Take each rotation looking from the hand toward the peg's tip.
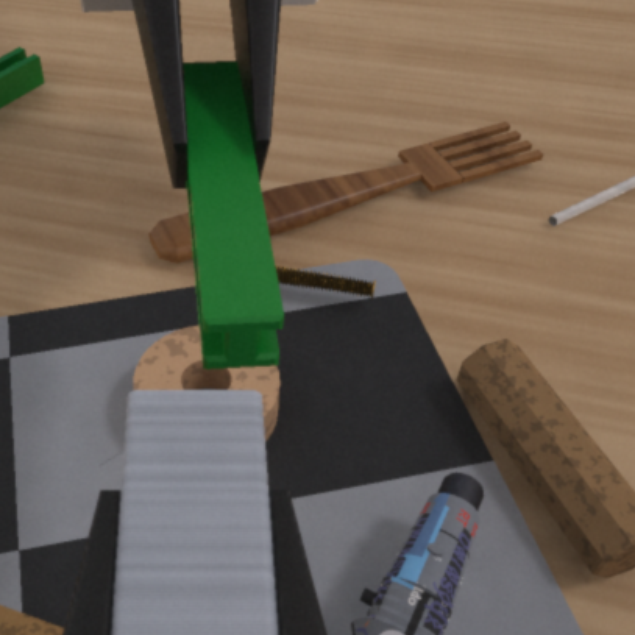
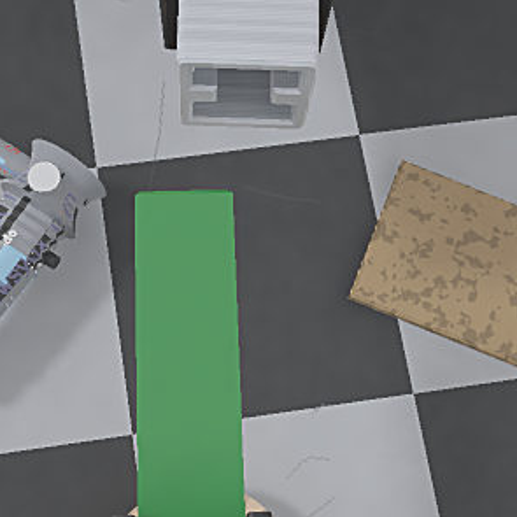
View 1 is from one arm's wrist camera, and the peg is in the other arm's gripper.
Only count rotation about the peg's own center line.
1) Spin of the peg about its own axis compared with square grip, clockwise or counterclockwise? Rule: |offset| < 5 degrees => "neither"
neither
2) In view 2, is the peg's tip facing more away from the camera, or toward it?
away
